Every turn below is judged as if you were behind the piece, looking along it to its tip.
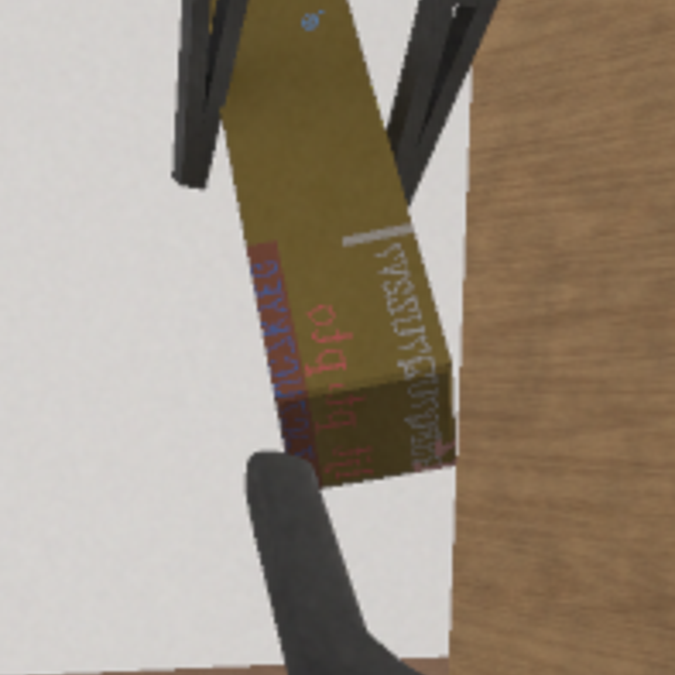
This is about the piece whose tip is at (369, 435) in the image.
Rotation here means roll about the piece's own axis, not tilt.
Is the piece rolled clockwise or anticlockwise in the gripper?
clockwise
